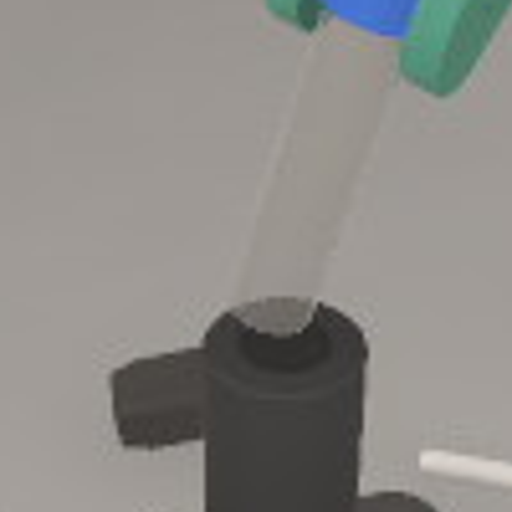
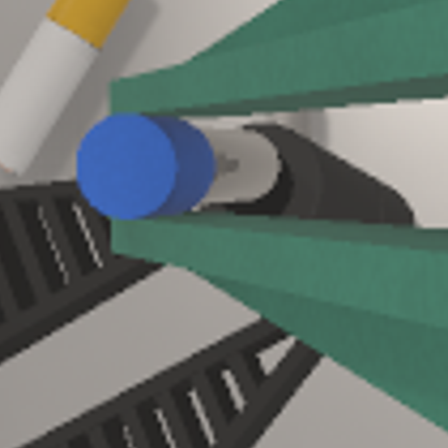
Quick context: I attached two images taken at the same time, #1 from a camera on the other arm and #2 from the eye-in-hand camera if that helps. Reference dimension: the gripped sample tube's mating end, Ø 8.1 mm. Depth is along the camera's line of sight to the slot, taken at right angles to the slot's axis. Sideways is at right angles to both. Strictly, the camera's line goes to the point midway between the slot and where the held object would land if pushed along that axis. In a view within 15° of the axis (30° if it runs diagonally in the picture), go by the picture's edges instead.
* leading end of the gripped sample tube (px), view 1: (267, 311)
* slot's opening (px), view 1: (285, 343)
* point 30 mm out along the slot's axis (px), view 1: (292, 58)
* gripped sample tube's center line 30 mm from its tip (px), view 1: (367, 28)
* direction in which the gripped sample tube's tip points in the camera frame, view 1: [-0.28, 0.82, 0.51]
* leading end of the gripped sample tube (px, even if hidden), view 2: (246, 165)
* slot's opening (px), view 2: (256, 186)
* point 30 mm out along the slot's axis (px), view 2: (139, 129)
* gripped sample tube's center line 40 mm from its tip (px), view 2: (141, 166)
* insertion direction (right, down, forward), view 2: [0.59, 0.23, 0.77]
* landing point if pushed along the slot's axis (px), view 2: (256, 170)
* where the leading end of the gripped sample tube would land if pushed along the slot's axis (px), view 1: (266, 336)
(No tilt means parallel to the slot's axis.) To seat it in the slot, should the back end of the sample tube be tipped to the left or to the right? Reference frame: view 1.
left
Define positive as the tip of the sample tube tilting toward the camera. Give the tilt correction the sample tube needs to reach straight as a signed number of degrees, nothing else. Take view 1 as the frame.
-3
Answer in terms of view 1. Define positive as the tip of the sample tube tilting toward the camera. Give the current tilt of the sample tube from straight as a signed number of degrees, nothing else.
3
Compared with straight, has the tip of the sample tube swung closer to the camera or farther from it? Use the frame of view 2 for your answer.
farther
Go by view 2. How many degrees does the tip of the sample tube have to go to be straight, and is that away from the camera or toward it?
14°, toward the camera
